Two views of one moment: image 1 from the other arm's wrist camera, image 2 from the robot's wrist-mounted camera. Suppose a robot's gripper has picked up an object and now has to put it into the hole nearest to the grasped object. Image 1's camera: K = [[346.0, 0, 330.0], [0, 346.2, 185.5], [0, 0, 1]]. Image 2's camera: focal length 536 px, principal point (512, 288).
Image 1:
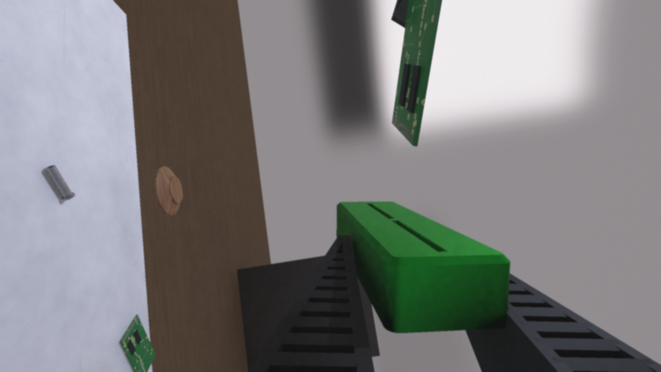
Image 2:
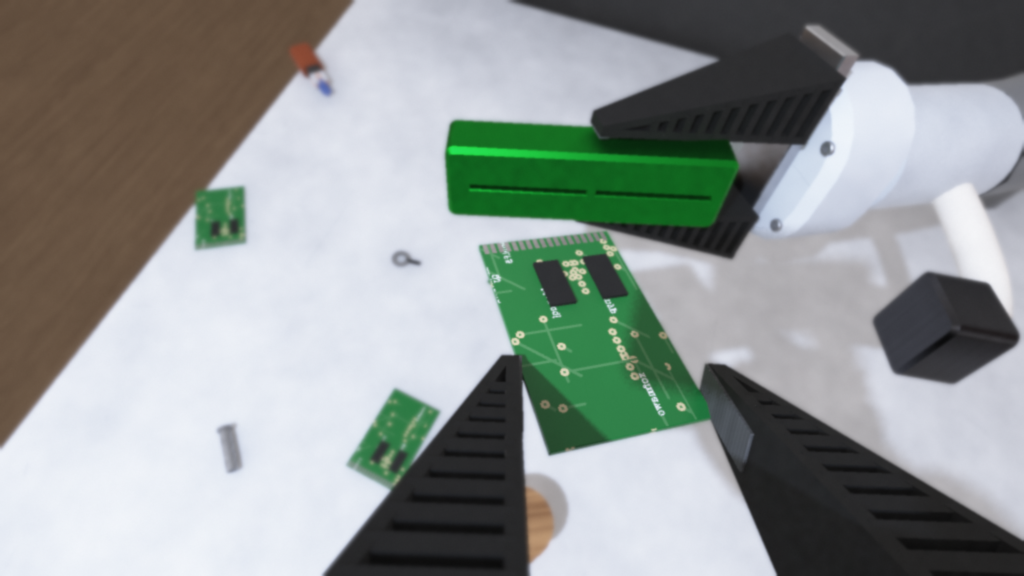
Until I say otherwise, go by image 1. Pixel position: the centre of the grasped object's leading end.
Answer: (402, 133)

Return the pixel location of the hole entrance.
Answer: (378, 210)

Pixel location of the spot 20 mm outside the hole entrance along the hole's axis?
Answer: (379, 159)

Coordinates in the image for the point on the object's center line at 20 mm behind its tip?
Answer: (411, 78)

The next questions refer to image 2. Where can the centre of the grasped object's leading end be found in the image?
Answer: (544, 239)

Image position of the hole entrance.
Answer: (528, 190)

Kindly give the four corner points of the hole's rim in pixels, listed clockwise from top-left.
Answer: (469, 184), (587, 190), (586, 195), (470, 189)

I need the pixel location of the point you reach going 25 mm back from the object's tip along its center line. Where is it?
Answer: (575, 306)

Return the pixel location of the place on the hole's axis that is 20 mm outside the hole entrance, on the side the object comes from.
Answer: (528, 233)

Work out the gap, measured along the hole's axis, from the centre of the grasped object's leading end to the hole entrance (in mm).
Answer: 30 mm

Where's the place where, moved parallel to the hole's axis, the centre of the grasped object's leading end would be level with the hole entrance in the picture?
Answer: (542, 171)

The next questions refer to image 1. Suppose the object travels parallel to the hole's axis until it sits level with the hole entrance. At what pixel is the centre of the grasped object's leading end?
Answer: (400, 211)

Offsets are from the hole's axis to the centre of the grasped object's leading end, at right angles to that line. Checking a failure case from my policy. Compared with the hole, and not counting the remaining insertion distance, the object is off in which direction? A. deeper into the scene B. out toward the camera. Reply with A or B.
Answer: B

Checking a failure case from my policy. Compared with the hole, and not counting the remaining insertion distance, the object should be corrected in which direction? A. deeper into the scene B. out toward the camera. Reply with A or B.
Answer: A

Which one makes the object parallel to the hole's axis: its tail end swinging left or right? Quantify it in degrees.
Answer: left, 6.6°

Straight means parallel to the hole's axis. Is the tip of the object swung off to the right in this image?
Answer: No.

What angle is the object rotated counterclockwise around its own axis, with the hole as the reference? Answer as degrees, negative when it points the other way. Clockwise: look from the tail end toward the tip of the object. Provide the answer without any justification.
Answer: -4.1

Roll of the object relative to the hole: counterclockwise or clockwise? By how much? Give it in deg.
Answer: clockwise, 4.1°

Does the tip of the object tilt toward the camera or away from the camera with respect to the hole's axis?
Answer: away

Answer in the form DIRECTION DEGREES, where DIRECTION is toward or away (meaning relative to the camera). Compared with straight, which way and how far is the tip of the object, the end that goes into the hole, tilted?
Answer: away 15.7

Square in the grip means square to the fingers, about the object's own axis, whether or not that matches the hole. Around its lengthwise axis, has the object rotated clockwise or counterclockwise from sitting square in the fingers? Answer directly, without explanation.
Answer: clockwise
